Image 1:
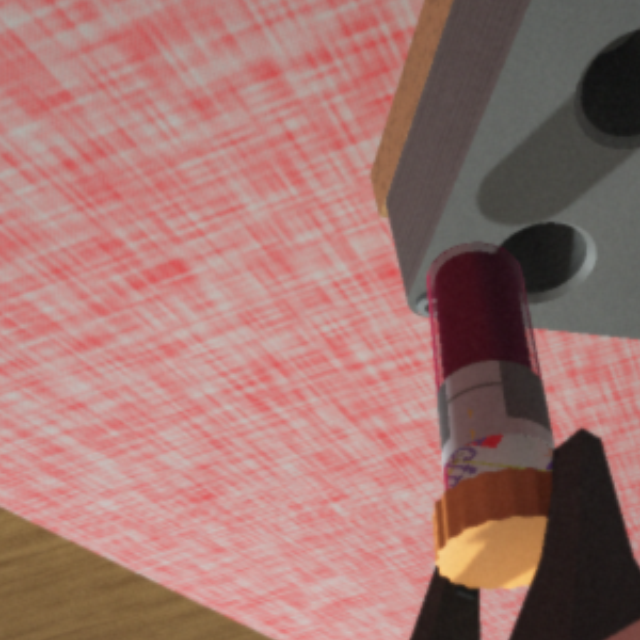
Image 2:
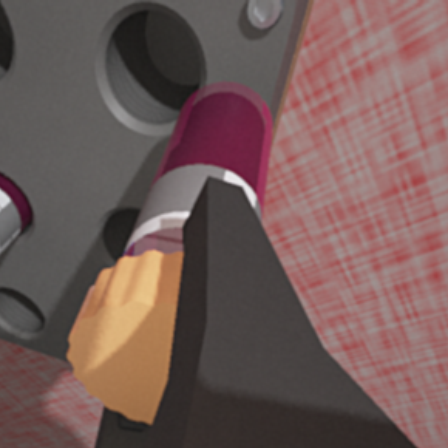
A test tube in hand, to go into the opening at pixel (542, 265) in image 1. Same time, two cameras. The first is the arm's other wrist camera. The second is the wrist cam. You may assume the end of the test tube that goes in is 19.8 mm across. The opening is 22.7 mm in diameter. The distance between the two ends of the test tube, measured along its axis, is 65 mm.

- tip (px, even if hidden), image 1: [474, 276]
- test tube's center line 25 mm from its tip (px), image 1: [487, 367]
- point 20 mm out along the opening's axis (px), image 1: [564, 331]
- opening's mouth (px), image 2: [149, 74]
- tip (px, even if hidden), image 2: [223, 131]
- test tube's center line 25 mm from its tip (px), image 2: [206, 198]
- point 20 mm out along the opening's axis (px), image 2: [115, 109]
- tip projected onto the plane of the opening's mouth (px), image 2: [235, 112]
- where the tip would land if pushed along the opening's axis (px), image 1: [464, 240]

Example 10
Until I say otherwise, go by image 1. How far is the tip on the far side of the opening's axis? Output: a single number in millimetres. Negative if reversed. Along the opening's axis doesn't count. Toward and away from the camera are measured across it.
-14.6

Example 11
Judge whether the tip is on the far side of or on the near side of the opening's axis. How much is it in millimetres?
14.6 mm to the near side

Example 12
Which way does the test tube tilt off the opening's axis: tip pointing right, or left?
right

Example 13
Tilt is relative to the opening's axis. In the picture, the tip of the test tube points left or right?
right

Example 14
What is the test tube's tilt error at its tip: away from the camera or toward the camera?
The tip is off by 6° away from the camera.

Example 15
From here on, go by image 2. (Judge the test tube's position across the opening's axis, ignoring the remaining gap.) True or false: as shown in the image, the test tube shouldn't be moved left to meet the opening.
False
